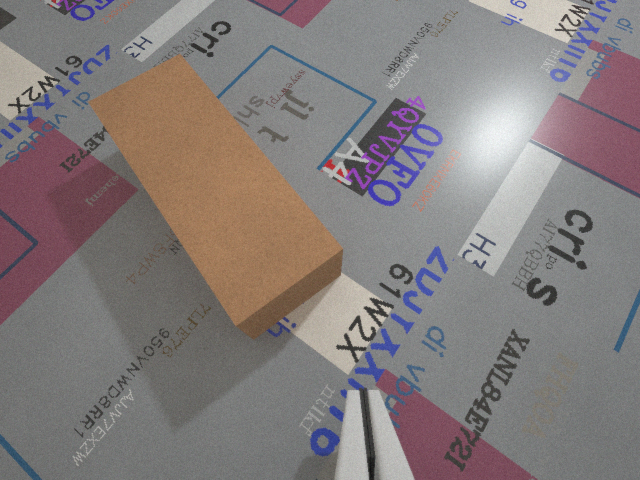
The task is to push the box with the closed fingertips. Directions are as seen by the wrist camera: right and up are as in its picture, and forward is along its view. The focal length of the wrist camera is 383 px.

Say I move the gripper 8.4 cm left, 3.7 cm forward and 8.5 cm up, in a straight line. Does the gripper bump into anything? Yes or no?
Yes
